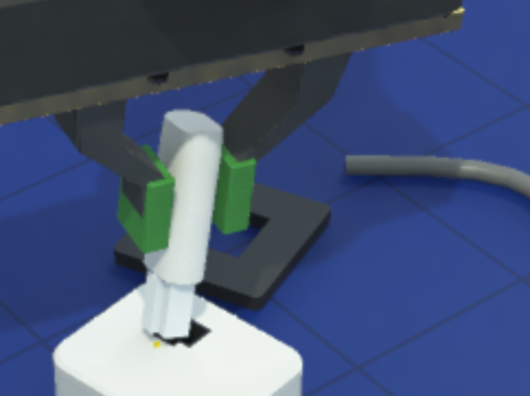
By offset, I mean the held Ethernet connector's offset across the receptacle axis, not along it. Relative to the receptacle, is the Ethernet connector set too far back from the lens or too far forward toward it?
Too far forward toward the lens, 3 mm.

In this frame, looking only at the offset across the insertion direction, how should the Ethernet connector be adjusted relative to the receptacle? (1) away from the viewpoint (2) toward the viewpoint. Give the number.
1

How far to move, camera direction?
3 mm away from the camera.

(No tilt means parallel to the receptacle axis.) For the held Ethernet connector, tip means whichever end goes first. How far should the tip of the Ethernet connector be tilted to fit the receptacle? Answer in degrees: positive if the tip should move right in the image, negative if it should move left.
+8°

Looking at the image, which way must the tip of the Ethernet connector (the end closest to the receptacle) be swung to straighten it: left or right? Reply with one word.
right

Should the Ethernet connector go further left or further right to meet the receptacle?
right

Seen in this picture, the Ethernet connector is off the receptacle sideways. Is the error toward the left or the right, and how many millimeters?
Toward the left, 4 mm

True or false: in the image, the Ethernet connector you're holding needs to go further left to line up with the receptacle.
False

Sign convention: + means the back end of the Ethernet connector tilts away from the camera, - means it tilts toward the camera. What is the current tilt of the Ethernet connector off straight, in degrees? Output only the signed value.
+16

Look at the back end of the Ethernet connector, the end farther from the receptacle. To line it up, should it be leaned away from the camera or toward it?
Toward it

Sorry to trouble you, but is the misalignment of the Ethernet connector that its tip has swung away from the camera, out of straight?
No

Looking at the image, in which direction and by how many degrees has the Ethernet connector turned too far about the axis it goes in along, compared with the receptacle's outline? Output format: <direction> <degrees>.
clockwise 22

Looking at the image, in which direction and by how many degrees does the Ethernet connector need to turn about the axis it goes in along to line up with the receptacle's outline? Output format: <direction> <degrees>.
counterclockwise 22
